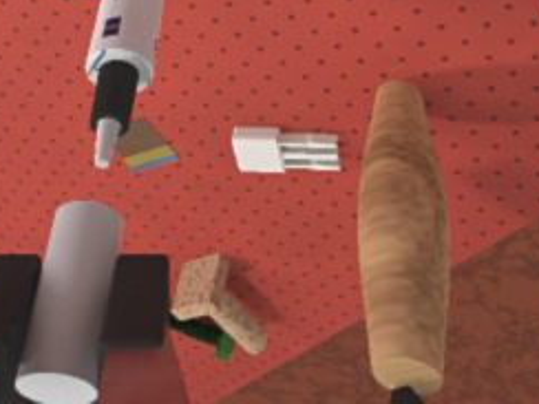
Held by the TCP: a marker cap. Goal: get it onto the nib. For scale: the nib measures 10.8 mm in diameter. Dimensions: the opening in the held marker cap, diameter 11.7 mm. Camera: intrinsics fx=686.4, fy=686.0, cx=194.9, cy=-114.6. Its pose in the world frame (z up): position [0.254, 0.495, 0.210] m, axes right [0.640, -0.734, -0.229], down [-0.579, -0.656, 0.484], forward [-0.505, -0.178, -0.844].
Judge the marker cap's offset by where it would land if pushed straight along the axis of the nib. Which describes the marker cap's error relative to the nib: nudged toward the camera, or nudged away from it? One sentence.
It's nudged toward the camera.

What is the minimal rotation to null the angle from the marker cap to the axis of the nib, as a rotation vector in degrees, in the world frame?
[0, 0, 0]

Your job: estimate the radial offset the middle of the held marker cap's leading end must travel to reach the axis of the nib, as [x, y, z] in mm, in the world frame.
[-5.8, -3.7, -0.4]

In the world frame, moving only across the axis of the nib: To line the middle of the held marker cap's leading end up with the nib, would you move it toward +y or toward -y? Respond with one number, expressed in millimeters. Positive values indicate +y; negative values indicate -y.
-3.7

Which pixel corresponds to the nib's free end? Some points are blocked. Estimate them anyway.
(101, 164)

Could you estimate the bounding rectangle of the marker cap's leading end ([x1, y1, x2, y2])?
[55, 199, 123, 236]

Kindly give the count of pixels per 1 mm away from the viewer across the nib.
2.5

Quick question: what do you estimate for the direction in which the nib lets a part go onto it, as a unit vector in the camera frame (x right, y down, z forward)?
[0.06, -0.57, 0.82]

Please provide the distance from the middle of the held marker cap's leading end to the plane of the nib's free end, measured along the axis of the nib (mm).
16.6 mm

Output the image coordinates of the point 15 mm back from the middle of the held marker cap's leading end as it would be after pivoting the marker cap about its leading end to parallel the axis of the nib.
(74, 296)

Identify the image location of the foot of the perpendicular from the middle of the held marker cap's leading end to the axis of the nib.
(88, 235)

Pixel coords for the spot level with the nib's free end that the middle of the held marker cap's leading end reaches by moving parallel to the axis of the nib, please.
(103, 146)
